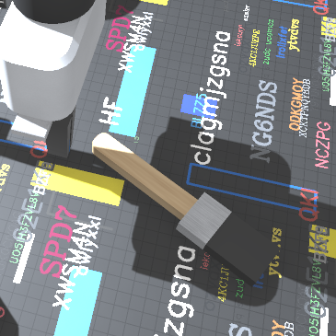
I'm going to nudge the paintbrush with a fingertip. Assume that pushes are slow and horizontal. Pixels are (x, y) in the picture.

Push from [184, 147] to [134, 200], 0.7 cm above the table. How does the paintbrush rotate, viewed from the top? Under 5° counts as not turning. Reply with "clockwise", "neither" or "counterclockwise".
counterclockwise
